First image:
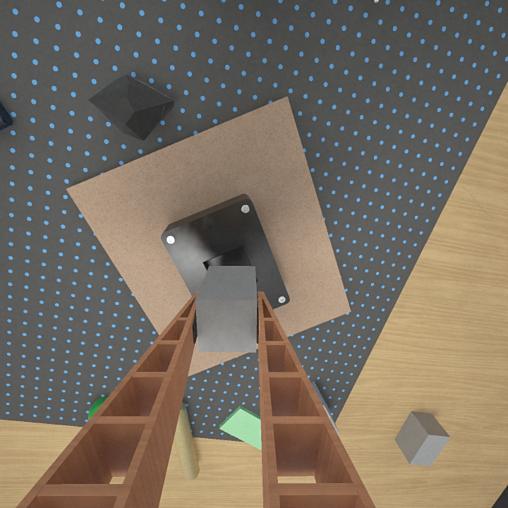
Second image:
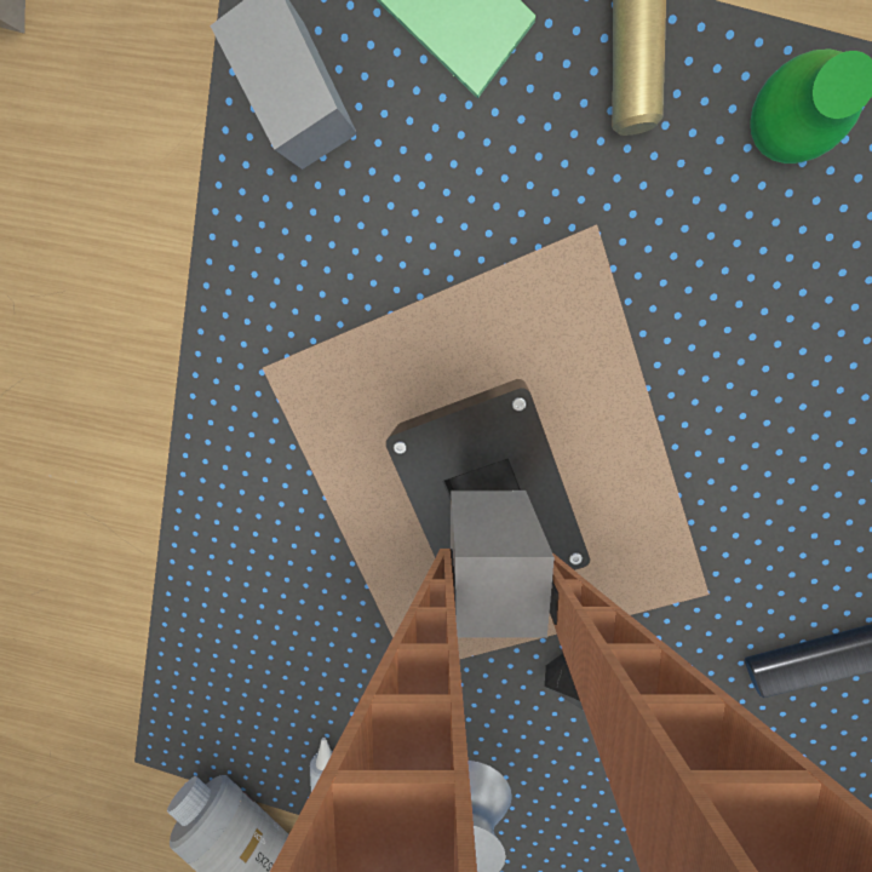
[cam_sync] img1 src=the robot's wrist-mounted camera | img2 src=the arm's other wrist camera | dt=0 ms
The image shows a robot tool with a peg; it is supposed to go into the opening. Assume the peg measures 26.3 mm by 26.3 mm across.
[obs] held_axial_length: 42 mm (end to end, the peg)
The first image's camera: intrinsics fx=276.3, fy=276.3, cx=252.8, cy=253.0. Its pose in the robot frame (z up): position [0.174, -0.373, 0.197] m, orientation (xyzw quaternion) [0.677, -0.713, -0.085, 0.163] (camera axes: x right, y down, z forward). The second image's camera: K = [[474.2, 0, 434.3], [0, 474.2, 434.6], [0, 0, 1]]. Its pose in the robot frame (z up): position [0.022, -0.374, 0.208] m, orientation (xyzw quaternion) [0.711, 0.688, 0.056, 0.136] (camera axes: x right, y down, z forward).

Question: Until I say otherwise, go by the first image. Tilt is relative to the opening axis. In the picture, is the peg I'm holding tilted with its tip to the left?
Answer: No
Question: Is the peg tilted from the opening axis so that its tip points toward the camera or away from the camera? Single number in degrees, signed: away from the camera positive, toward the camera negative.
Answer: 3
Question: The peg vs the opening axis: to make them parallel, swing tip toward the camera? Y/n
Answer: Yes
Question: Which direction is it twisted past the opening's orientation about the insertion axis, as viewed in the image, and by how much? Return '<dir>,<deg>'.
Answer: clockwise,22
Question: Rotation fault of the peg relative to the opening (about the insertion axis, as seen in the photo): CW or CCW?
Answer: CW
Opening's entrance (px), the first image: [231, 272]
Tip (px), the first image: [232, 287]
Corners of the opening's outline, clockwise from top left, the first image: [203, 262], [242, 246], [257, 281], [220, 296]
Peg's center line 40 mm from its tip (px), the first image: [227, 324]
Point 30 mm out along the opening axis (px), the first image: [233, 294]
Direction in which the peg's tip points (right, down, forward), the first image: [-0.01, -0.30, 0.95]
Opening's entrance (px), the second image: [487, 500]
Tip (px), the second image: [487, 524]
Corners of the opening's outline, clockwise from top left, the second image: [443, 481], [507, 460], [530, 519], [467, 538]
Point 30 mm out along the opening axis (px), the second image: [486, 535]
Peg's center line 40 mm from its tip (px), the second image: [501, 594]
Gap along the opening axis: 21.2 mm
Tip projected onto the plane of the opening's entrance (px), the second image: [487, 500]
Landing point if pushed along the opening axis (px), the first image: [231, 272]
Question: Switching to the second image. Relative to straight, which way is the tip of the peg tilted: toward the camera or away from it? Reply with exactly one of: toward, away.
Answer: toward
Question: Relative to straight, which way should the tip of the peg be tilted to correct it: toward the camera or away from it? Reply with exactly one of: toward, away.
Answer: away
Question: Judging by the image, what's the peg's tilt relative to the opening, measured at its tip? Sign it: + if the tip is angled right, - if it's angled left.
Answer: -6°
